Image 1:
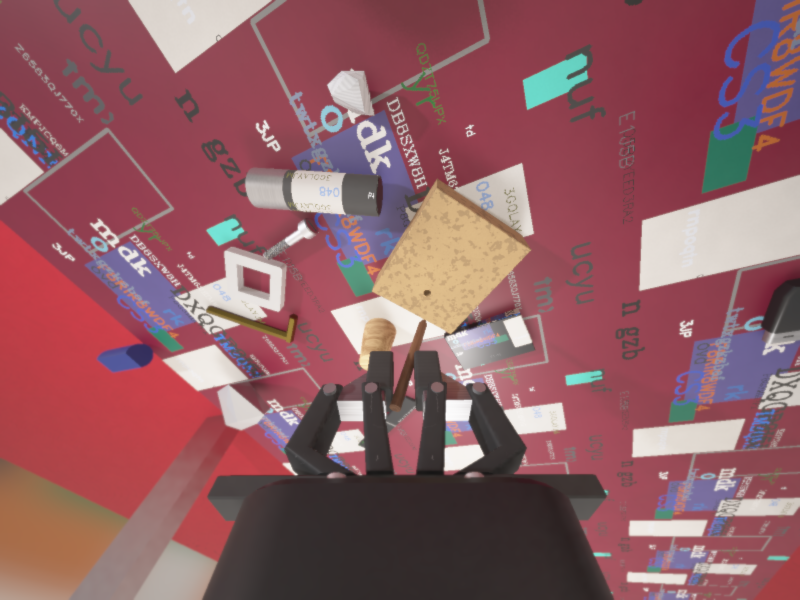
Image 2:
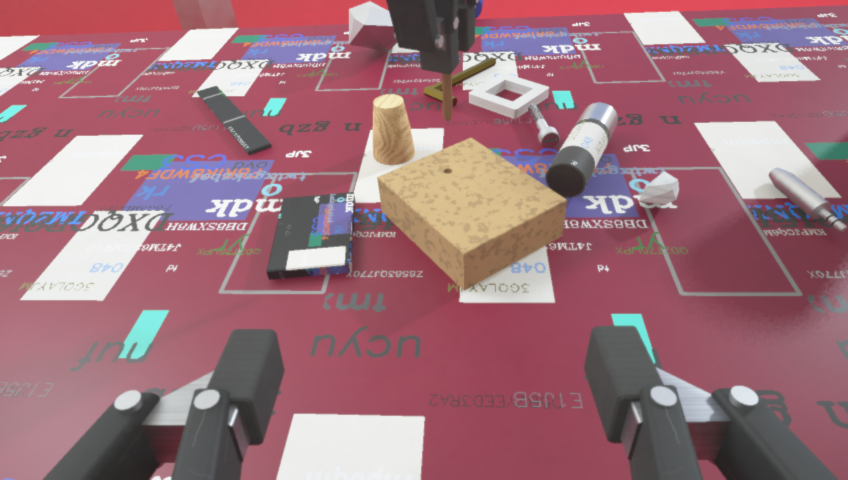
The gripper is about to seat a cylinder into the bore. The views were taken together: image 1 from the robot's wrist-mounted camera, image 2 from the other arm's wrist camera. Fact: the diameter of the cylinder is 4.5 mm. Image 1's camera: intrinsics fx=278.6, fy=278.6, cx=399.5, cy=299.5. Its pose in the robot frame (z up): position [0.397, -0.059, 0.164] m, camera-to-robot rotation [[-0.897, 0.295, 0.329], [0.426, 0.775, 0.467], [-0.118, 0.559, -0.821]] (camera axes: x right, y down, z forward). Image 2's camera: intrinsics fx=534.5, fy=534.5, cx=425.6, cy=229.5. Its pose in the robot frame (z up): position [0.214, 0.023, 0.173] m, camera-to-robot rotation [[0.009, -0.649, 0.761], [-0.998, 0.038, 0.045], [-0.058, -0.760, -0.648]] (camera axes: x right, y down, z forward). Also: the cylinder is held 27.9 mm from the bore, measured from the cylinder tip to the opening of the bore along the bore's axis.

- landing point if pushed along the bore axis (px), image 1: (426, 292)
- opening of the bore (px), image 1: (427, 293)

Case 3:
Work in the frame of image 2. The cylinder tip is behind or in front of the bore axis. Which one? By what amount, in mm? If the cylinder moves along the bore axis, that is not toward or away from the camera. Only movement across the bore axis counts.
behind, 0.4 mm

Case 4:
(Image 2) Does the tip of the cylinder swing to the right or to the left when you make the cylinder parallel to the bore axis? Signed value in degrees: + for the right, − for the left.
+1.2
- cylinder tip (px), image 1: (424, 321)
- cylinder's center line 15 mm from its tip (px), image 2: (447, 88)
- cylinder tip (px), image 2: (447, 120)
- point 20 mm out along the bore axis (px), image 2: (446, 135)
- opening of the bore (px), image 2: (447, 170)
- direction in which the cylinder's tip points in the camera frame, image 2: [0.03, 0.86, 0.51]
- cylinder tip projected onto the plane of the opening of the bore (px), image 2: (449, 170)
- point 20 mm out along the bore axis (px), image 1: (425, 312)

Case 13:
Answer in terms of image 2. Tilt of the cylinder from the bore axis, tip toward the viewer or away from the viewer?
toward

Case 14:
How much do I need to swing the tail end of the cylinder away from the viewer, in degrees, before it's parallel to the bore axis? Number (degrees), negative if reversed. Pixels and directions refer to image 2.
-10.0
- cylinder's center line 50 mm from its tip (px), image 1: (396, 405)

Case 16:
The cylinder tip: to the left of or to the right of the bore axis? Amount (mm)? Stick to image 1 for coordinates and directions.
left, 0.7 mm

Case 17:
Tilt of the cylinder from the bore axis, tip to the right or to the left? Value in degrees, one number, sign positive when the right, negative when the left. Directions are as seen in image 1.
+9.5
